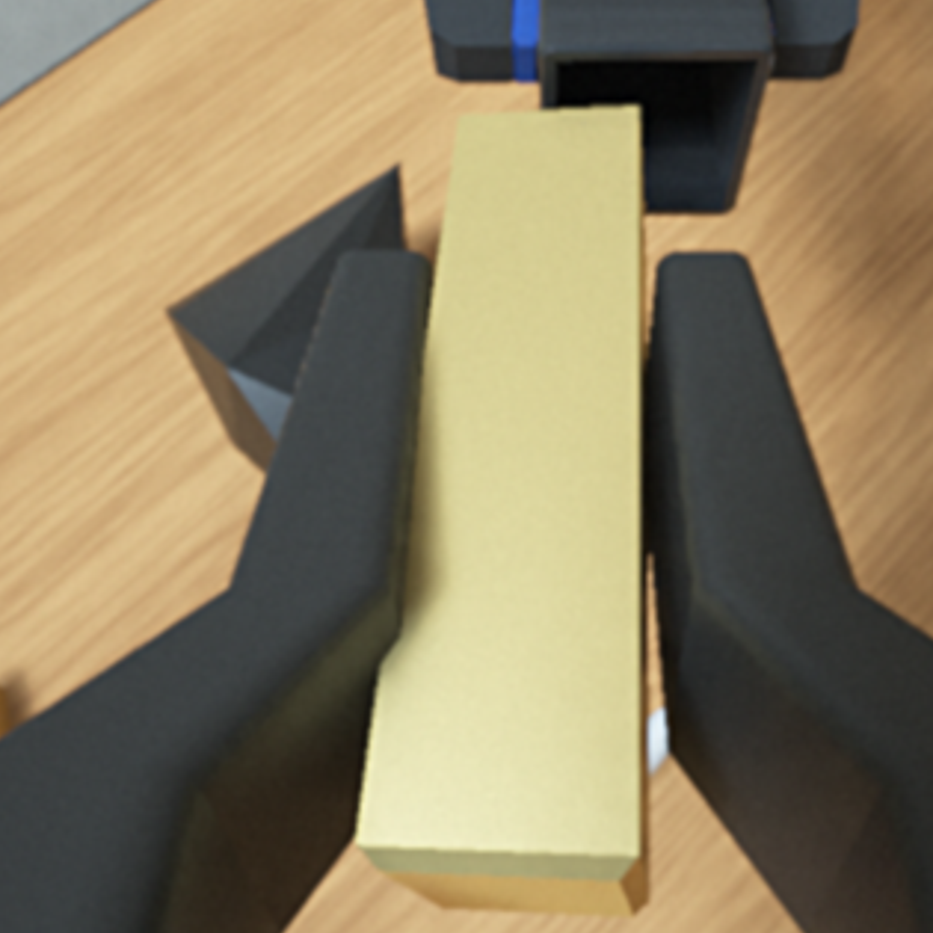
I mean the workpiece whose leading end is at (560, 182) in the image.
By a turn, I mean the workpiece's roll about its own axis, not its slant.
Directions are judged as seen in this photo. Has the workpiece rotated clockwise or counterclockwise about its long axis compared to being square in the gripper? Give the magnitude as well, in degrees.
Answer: 6.4° counterclockwise
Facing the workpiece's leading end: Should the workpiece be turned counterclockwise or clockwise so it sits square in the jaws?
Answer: Counterclockwise
